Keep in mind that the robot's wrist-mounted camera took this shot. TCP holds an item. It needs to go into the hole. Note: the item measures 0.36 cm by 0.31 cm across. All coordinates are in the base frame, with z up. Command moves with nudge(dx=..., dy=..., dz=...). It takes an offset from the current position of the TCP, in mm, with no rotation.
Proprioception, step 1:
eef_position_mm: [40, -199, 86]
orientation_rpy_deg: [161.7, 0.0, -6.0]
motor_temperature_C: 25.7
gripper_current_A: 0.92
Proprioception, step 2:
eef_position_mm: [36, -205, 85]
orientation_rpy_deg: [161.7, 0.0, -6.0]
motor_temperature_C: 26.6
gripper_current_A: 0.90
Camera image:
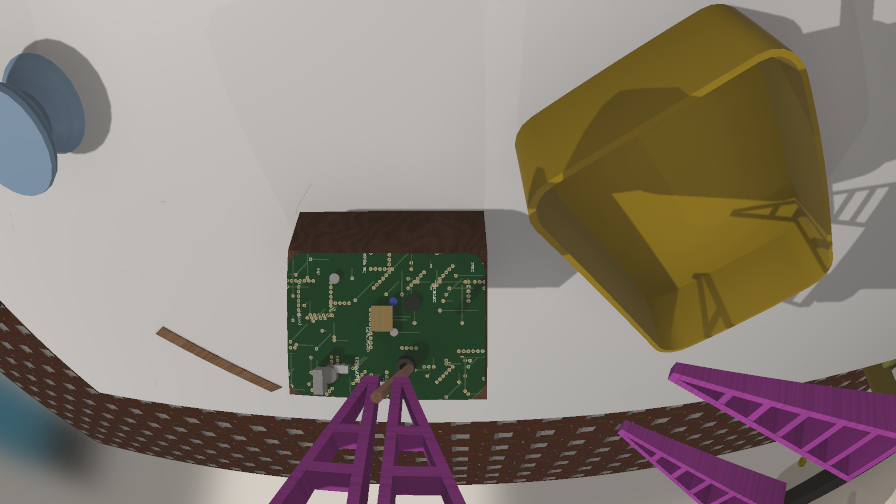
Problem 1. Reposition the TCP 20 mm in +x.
nudge(dx=20, dy=0, dz=0)
